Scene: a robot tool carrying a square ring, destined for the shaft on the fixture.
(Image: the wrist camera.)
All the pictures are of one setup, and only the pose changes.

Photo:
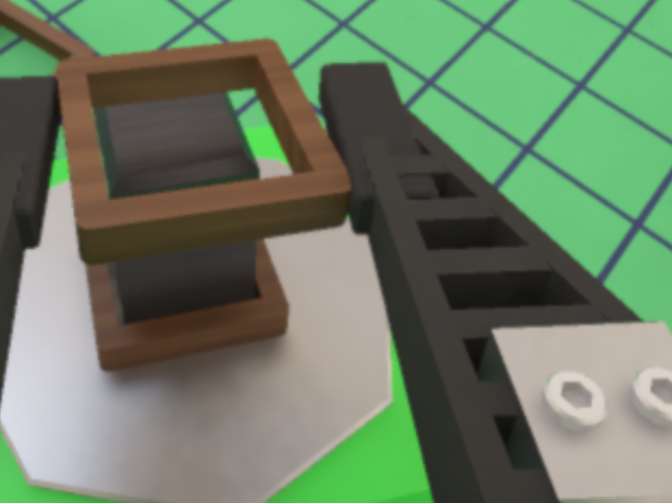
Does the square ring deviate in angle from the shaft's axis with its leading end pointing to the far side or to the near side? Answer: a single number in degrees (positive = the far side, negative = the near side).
0
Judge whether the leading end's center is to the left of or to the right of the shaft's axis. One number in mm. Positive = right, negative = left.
3.0
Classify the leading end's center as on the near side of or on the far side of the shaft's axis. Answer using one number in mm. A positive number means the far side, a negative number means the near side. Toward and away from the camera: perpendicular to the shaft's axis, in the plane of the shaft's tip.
-17.1
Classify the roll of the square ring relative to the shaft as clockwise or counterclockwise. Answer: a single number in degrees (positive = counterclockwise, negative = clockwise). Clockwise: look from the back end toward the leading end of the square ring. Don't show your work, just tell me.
0
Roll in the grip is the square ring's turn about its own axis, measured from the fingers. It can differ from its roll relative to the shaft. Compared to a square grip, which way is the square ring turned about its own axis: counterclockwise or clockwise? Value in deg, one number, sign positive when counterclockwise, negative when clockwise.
11
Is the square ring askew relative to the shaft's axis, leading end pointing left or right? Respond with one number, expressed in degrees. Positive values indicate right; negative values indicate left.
-2
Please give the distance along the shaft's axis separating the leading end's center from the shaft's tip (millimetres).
8.5

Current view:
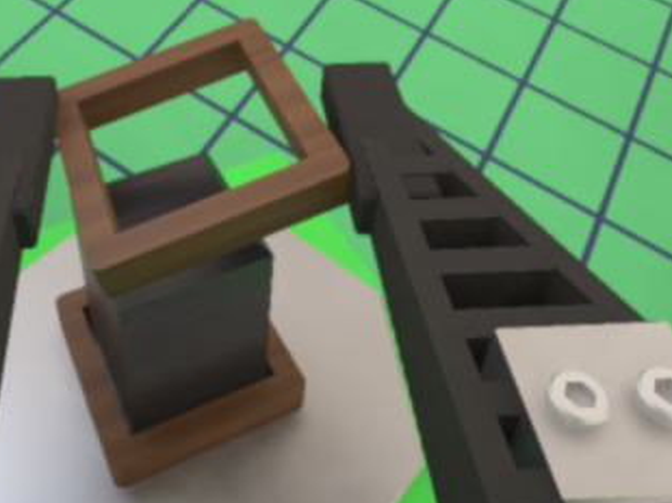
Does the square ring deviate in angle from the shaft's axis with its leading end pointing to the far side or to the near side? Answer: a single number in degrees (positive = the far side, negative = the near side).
4
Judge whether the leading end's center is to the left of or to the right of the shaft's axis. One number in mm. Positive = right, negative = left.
4.6
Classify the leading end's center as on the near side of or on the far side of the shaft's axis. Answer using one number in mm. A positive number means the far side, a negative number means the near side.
1.4
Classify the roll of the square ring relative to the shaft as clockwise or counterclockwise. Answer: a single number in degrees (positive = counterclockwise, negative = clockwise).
-6
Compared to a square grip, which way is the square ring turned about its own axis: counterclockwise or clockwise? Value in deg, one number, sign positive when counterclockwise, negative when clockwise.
16
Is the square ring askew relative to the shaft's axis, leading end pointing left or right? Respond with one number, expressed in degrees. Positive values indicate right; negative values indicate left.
11
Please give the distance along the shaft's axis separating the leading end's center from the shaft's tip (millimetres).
10.9

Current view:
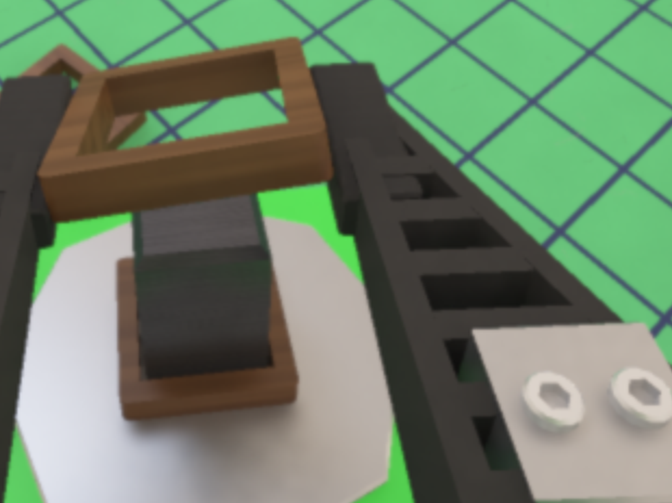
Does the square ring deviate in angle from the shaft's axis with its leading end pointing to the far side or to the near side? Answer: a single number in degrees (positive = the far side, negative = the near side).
-16
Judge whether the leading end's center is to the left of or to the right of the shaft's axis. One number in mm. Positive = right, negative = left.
0.2
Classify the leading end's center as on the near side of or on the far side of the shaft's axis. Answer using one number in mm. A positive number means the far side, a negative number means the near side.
-18.4
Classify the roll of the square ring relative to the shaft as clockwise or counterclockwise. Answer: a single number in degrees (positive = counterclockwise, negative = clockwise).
-6
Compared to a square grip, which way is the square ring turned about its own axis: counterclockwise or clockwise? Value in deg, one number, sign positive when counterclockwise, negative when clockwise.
-3
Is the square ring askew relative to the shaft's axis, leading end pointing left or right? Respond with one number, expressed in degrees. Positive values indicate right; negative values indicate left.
9
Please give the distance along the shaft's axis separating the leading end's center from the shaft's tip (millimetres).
33.4

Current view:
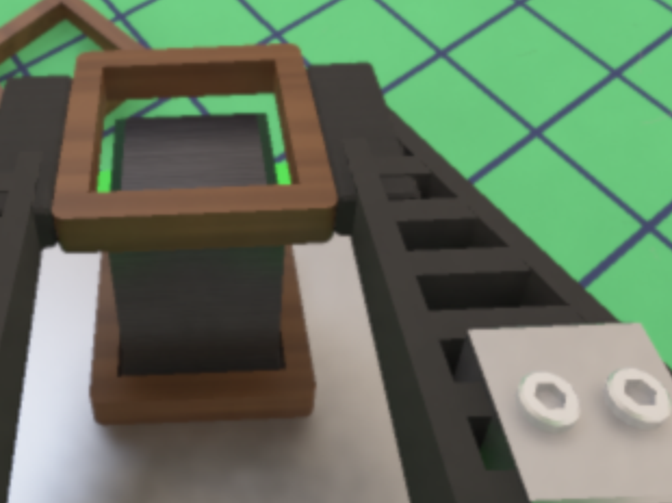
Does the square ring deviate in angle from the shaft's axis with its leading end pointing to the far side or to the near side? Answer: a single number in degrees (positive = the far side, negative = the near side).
0
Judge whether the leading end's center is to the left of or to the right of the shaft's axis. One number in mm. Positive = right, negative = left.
0.0
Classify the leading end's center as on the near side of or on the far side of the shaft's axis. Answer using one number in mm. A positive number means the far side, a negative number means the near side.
0.0
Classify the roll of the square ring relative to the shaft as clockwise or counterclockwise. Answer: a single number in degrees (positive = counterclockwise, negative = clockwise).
0
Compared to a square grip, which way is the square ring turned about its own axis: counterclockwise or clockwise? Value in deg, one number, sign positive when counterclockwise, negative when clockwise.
0
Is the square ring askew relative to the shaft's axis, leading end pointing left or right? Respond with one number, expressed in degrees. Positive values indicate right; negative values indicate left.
0
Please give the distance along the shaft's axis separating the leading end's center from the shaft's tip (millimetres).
1.0

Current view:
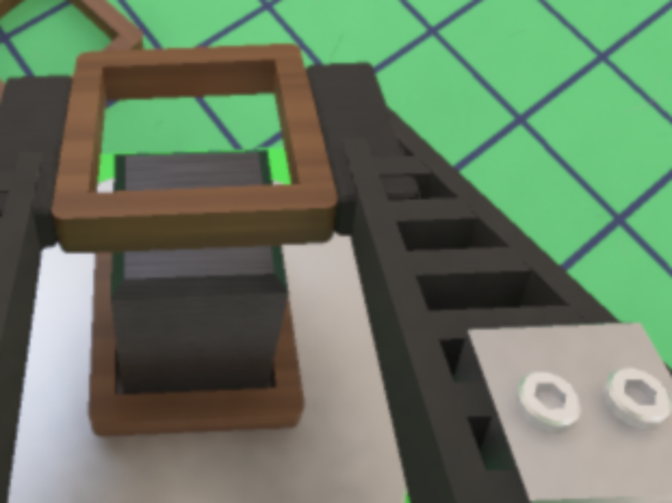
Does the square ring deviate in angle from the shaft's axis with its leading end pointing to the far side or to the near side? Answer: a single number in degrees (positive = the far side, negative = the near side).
-10
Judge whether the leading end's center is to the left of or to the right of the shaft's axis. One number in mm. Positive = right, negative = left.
-0.7
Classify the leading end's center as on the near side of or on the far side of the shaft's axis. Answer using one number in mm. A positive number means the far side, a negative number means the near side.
6.2
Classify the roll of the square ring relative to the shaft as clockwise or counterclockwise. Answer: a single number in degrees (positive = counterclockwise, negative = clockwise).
-1
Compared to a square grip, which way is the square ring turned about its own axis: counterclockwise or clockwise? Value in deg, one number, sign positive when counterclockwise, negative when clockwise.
0
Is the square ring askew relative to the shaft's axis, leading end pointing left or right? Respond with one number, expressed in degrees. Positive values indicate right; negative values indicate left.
3
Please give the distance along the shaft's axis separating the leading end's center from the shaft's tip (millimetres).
5.6

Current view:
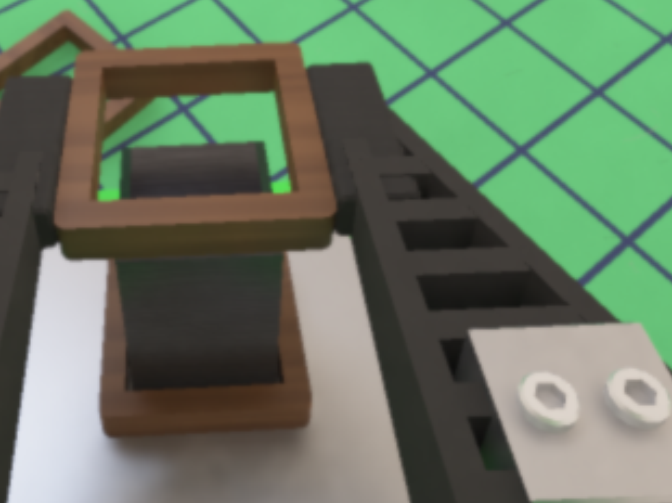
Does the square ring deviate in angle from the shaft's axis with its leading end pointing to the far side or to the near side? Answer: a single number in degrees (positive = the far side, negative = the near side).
3
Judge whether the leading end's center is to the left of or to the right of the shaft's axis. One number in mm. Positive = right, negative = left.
-0.2
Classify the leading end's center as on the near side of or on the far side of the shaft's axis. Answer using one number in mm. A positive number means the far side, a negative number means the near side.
-2.6
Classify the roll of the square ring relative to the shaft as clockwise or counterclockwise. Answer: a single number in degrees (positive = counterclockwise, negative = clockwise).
-1
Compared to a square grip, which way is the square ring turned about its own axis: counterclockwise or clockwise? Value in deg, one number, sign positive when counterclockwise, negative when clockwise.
0
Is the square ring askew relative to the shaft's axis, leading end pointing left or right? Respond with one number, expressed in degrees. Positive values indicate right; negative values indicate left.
0
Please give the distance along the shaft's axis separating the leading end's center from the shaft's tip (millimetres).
9.3

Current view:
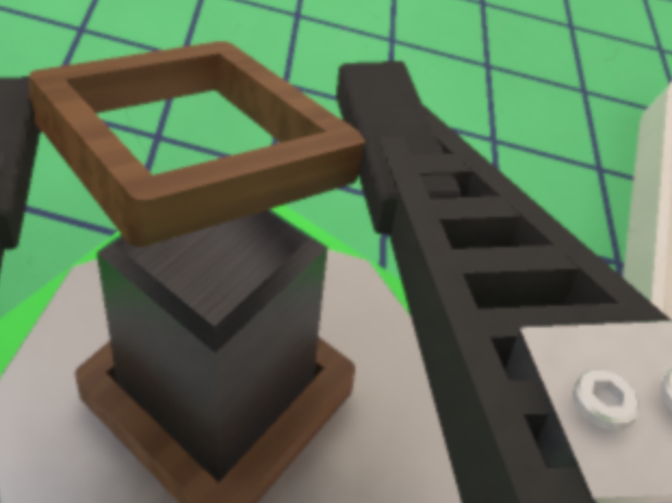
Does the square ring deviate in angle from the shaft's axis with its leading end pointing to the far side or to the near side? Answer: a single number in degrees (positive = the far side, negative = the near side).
-11
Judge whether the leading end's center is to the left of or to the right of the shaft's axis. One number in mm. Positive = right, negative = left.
-3.2
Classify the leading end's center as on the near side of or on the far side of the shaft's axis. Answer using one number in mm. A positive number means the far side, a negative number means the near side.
6.4
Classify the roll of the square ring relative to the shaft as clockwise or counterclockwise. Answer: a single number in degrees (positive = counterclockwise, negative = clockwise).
-15
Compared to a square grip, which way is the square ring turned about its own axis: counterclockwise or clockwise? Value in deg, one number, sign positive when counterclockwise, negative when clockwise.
30
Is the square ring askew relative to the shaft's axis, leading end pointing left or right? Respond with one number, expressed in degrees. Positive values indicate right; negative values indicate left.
-7
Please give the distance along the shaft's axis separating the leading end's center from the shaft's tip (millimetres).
13.6

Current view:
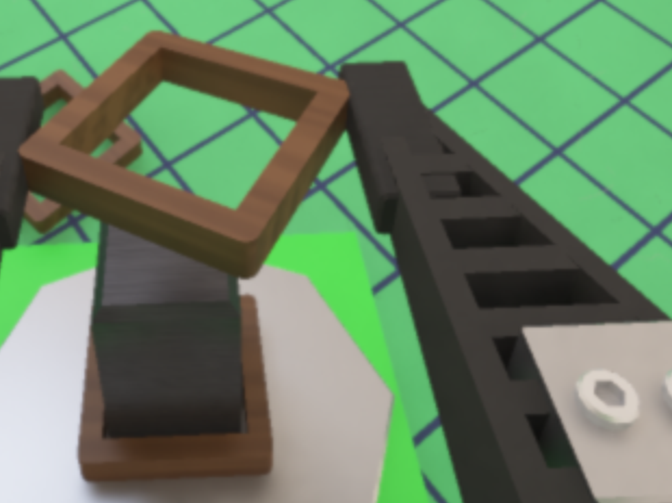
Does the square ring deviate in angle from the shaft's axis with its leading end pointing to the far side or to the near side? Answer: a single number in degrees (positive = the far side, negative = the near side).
0
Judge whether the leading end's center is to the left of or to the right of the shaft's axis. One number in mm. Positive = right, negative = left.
5.6
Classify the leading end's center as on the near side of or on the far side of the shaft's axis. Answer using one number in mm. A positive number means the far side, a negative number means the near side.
-6.5
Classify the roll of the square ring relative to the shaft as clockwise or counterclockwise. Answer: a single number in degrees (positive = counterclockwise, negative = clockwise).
-31
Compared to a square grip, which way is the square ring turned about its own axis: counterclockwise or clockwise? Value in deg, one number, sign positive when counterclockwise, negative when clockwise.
-31
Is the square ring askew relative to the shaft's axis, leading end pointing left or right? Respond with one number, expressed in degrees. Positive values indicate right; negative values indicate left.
0
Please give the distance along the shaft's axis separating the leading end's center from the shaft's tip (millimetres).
28.7
